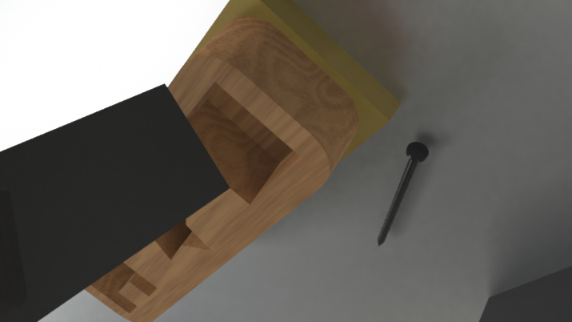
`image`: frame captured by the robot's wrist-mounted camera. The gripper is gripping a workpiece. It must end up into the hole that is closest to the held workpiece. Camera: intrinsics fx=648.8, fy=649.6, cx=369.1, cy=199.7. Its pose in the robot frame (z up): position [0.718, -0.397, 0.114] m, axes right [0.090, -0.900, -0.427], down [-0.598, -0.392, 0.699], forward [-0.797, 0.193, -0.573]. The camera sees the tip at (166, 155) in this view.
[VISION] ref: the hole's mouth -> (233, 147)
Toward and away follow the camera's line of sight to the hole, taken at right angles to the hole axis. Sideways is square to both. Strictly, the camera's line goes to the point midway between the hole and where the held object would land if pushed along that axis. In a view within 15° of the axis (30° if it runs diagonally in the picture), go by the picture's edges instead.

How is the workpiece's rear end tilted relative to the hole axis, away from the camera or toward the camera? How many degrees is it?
toward, 7 degrees
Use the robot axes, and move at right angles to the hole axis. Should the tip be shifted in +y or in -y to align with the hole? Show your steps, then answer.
Move right ≈ 10.1 mm, along [-0.51, -0.86, 0.00]
Move away from the camera ≈ -0.3 mm, along [-0.85, 0.50, 0.16]
y: 10.1 × -0.86 + -0.3 × 0.5 = -8.8 mm
=> -y
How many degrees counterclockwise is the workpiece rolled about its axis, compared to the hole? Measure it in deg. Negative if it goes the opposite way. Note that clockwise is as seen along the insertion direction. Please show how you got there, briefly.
Across its tip, its midline runs from (137, 110) to (194, 199)
Matched to the hole, that would run from (131, 115) to (200, 195)
So it's rolled about 12° clockwise
=> -12
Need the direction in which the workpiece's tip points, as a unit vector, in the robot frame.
[-0.35, -0.05, -0.93]
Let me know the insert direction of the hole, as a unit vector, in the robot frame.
[-0.14, 0.08, -0.99]
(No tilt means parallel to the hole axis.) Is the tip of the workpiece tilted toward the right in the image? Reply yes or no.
yes
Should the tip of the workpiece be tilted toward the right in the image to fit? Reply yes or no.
no
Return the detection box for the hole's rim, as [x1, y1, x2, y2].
[169, 81, 302, 204]
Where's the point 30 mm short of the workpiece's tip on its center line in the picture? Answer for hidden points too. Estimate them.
(57, 215)
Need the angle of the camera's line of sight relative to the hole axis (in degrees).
49 degrees
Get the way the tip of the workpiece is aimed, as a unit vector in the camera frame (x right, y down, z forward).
[0.42, -0.42, 0.81]
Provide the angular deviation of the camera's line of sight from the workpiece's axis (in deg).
48 degrees
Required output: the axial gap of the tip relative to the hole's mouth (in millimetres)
14.2 mm
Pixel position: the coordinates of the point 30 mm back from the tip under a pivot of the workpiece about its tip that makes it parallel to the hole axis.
(78, 250)
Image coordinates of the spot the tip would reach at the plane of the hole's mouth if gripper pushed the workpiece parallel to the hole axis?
(199, 120)
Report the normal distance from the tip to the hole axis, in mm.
10.2 mm
